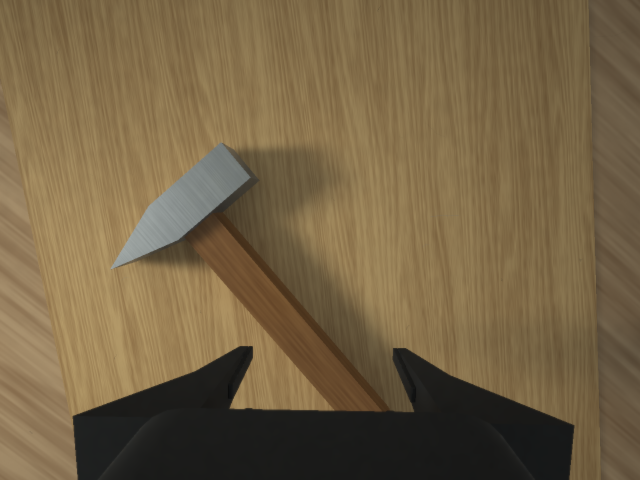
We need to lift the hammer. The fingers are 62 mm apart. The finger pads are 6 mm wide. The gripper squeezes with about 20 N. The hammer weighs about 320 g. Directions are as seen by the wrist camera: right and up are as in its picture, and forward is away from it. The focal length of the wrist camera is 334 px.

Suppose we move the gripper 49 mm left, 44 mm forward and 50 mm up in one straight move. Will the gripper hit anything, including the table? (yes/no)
yes
